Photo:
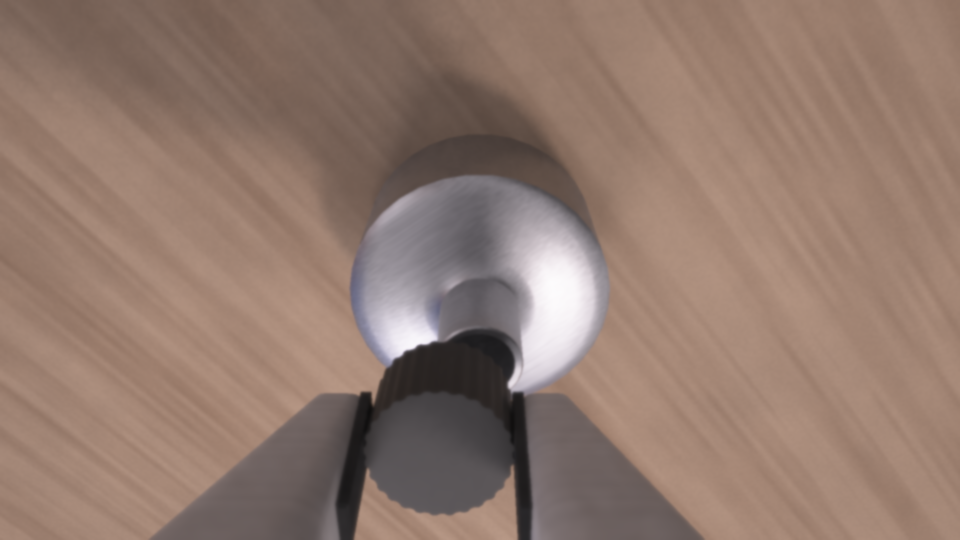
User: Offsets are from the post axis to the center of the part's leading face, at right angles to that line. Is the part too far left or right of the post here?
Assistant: left
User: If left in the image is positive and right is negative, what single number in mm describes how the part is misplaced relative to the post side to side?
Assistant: +4.7 mm
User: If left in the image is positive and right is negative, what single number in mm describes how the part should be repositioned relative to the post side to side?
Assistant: -4.7 mm
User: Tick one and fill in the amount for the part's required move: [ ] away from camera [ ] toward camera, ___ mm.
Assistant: Toward camera, 2.4 mm
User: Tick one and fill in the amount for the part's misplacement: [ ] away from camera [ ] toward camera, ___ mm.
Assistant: Away from camera, 2.4 mm
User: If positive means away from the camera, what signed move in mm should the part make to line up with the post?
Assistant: -2.4 mm
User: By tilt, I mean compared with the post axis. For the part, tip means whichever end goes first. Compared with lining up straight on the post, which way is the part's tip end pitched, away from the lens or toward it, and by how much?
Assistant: Away from the lens, 4°
